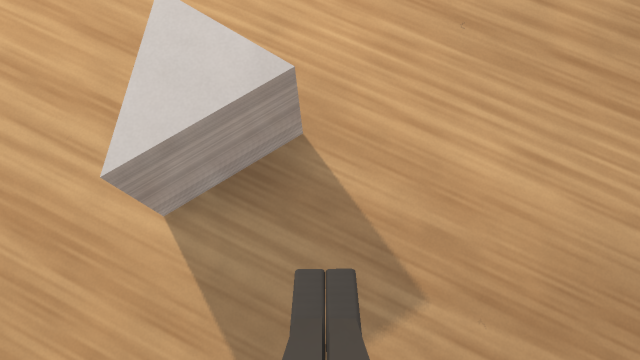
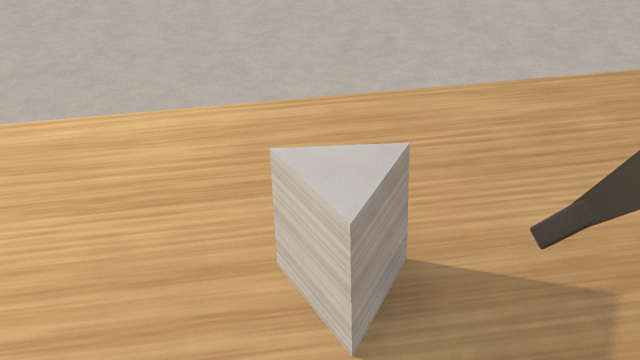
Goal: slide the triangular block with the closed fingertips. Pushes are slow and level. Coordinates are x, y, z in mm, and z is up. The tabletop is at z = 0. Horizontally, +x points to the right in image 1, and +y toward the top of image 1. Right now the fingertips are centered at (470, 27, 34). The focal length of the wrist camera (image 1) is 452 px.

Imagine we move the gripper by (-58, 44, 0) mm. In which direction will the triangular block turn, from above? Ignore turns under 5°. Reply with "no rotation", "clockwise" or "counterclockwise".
clockwise

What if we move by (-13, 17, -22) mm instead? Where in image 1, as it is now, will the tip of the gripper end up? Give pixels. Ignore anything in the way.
(283, 226)

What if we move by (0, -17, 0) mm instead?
(325, 352)

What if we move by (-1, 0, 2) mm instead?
(321, 278)

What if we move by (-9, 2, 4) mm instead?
(286, 268)

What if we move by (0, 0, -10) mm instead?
(325, 281)

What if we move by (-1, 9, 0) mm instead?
(322, 241)
